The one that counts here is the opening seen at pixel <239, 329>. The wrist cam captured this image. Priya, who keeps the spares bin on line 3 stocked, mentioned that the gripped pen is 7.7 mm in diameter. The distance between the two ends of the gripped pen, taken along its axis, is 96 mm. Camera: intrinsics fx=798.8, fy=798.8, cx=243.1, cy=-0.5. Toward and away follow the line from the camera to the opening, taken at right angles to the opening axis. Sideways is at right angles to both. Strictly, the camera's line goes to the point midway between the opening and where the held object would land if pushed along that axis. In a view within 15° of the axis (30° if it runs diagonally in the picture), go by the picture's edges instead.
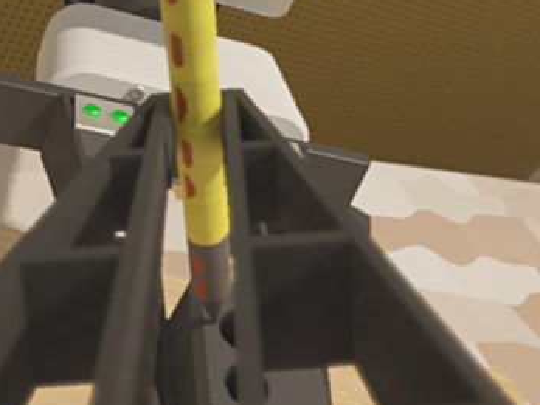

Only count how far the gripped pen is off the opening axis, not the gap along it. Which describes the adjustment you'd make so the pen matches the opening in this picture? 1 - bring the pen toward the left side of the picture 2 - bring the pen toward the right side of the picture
2
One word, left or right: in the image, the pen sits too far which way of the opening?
left
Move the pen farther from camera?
Yes
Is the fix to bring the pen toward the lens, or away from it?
Away from the lens, 2 mm.
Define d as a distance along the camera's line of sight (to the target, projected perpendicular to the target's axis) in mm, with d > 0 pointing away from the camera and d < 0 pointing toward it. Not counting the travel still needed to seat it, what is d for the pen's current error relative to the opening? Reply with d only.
-2
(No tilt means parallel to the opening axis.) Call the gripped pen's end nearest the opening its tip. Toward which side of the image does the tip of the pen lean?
Right
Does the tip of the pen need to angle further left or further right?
Further left
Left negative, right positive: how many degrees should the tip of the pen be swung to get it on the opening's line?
-21°
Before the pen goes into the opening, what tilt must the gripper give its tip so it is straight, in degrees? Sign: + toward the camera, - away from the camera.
+13°
